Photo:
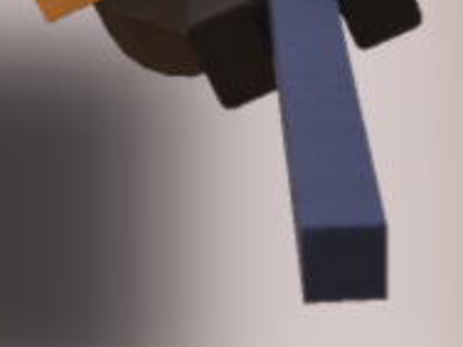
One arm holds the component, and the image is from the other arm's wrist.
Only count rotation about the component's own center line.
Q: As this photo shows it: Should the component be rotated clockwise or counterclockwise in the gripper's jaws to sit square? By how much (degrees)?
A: Counterclockwise, 23°
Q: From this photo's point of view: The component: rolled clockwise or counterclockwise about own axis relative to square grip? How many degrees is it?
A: Clockwise, 23°
